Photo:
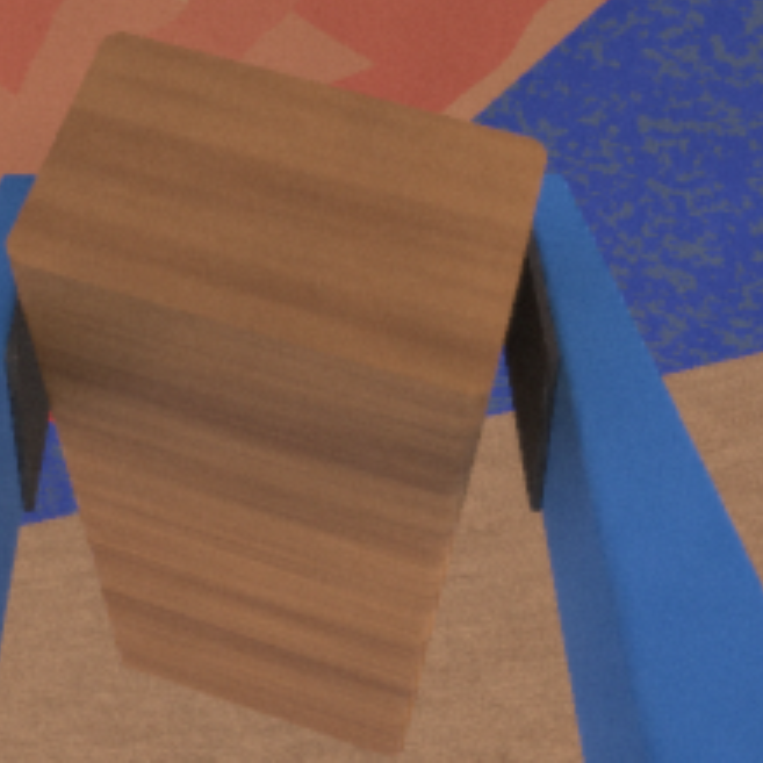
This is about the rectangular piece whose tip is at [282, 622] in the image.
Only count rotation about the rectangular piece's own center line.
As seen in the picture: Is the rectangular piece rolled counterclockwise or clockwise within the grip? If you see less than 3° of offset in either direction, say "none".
clockwise

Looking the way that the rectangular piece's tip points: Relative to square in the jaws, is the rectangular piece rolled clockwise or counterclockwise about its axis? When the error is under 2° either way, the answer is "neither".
clockwise
